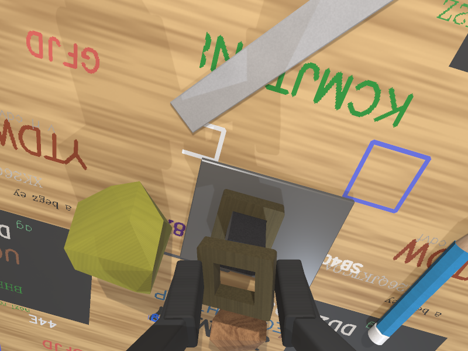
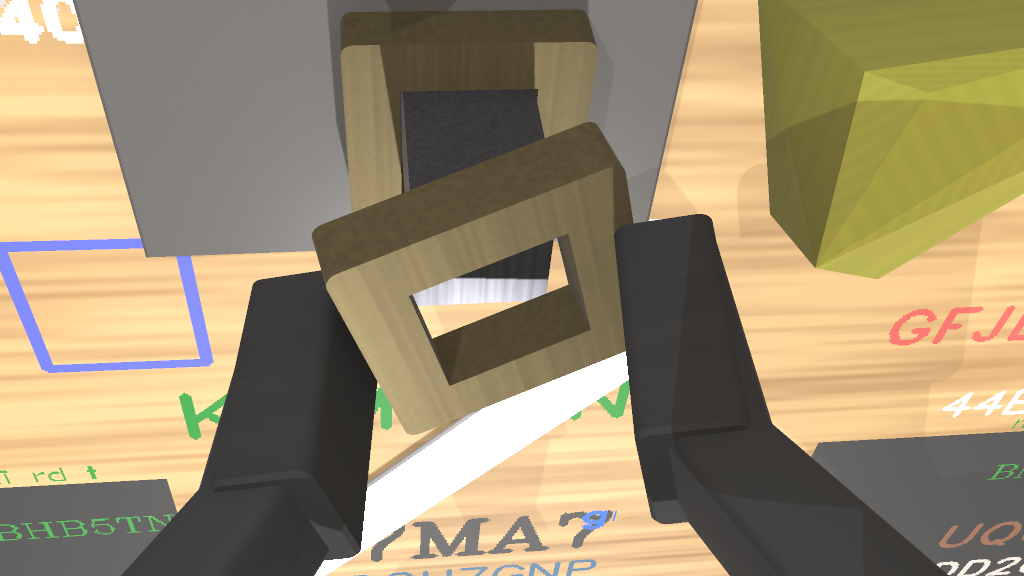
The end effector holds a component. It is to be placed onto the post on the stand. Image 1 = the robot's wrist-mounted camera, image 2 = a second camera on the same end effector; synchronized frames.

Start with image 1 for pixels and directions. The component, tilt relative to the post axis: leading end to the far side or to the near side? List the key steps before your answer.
If it were straight, the component would be seen about 45° from end-on
It's seen about 44° from end-on
Its tail end leans 45 - 44 = 1° to the near side, so its leading end points to the far side
So: far side
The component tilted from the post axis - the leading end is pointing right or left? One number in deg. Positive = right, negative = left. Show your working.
Leading end at [239, 272]
10 mm back along its center line: [232, 288]
If it were straight, that would be at [236, 290]
The difference has a component of 5.0 px left
At about 2.43 px/mm, that's 5.0 / 2.43 = 2.1 mm
Its tail end leans asin(2.1 / 10) = 12° that way, so its leading end points right
So: 12
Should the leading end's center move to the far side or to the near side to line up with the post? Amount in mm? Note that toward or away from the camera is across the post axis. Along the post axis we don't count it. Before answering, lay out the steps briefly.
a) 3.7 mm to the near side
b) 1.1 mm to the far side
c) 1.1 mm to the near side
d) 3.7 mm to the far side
Image 1: leading end at [239, 272], post at [241, 258]
Image 2: leading end at [485, 266], post at [482, 257]
Let g be the gap along the axis, d the offset away from image 1's camera, and s the offset to the right in image 1
s ≈ -0.3 mm
In image 1 it looks 6.2 mm out along the axis: 0.67 g + 0.74 d = 6.2
In image 2 it looks 1.2 mm out along the axis: 0.73 g - 0.68 d + 0.02 s = 1.2
Solving: g = 5.1 mm, d = 3.7 mm
So: a
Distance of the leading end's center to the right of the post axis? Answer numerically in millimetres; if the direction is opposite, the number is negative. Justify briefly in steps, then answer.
Leading end at [239, 272], post at [241, 258]
Gap along the axis ≈ 5.1 mm
Pushed straight on, it lands at [240, 264]
Its miss has a component of 0.7 px left
Scale that way ≈ 2.21 px/mm
Offset = 0.7 / 2.21 = 0.3 mm
So: -0.3
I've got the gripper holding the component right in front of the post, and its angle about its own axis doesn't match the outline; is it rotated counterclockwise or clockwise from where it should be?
It's rotated 15° counterclockwise from where it should be.
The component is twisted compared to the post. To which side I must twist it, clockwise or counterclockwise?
Clockwise
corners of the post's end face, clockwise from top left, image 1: [227, 238], [265, 249], [254, 276], [219, 266]
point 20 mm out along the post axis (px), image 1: [237, 293]
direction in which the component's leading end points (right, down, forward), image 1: [0.31, -0.38, 0.87]
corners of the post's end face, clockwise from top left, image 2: [411, 208], [558, 203], [545, 300], [412, 306]
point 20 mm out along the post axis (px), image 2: [499, 389]
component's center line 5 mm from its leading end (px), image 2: [498, 297]
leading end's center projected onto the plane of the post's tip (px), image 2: [481, 235]
